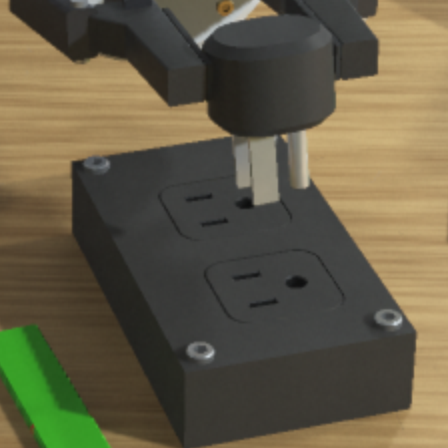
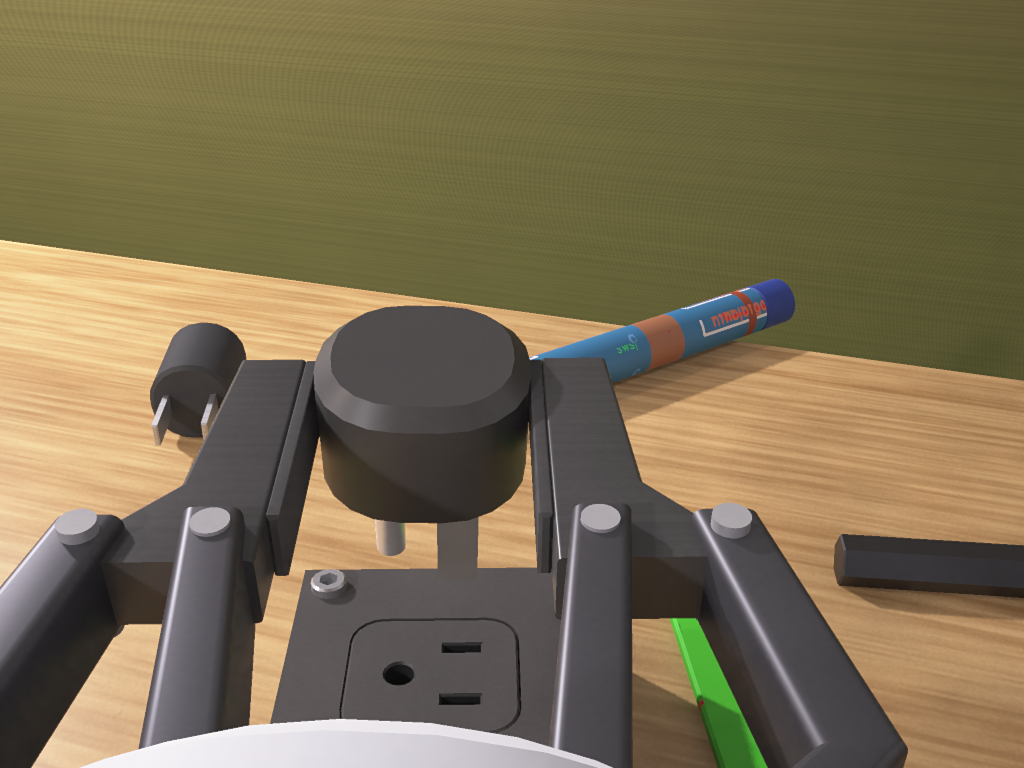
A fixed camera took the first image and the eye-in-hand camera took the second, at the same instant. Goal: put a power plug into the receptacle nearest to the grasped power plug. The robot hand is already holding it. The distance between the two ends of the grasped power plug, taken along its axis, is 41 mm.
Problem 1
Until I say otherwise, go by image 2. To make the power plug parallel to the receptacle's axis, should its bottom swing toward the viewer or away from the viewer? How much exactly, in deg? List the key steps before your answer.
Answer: If it were straight, the power plug would be seen about 52° from end-on
It's seen about 41° from end-on
Its back end leans 52 - 41 = 11° toward the viewer, so its bottom points away from the viewer
=> 11° toward
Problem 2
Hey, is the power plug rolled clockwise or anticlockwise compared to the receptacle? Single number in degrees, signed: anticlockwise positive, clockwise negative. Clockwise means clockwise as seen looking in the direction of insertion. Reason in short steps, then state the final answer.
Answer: Across its bottom, its midline runs from (377, 546) to (476, 548)
Matched to the receptacle, that would run from (377, 546) to (476, 548)
So it's rolled about 0°
=> 0
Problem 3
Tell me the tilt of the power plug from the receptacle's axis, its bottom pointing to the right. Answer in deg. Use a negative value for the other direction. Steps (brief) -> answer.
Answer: Bottom at (427, 547)
30 mm back along its center line: (424, 412)
If it were straight, that would be at (420, 388)
The difference has a component of 2.9 px to the right
At about 6.73 px/mm, that's 2.9 / 6.73 = 0.4 mm
Its back end leans asin(0.4 / 30) = 1° that way, so its bottom points to the left
=> -1
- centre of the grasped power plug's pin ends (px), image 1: (277, 191)
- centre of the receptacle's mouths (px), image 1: (273, 285)
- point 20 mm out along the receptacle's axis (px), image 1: (276, 218)
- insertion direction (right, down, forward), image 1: [0.02, 0.83, 0.56]
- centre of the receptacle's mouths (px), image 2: (432, 672)
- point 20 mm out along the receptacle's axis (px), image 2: (428, 584)
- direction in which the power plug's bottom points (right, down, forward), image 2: [-0.04, 0.76, 0.65]
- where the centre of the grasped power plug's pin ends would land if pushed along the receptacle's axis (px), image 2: (432, 673)
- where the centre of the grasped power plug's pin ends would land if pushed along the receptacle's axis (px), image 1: (273, 285)
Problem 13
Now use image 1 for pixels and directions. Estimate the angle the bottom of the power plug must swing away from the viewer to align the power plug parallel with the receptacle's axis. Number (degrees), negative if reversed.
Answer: +10
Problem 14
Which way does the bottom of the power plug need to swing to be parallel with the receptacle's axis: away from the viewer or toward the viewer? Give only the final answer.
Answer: away
